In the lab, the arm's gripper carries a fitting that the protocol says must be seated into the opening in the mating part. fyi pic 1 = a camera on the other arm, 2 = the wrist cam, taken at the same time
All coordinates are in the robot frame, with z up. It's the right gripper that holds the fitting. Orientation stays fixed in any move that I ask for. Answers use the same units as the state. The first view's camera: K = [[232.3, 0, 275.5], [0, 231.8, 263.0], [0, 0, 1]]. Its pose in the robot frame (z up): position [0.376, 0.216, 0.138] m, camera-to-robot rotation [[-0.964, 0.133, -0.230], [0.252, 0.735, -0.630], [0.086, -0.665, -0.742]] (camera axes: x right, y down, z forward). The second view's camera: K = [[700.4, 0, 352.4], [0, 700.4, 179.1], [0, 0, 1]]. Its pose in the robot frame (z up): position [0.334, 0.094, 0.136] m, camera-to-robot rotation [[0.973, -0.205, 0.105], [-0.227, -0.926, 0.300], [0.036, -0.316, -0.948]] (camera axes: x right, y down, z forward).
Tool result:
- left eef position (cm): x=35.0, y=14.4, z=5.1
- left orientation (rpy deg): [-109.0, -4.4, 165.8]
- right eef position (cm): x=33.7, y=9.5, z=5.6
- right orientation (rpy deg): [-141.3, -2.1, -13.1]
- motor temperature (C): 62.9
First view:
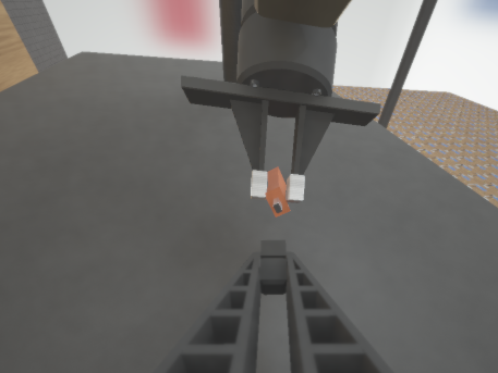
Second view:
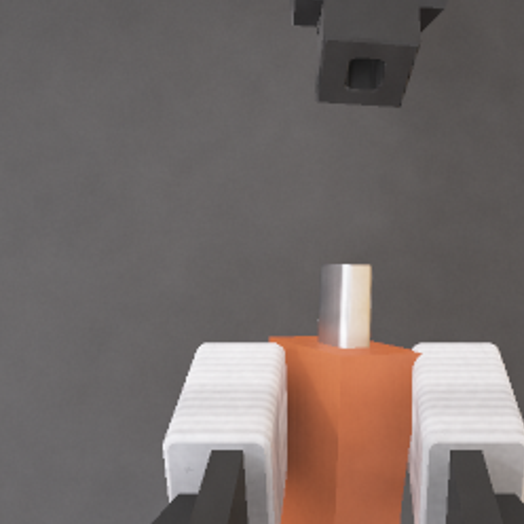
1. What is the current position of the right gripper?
x=33.7, y=9.5, z=5.6

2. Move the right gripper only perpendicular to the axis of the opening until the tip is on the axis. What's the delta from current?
x=0.2, y=-0.1, z=-0.2

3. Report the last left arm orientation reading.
[-109.0, -4.4, 165.8]
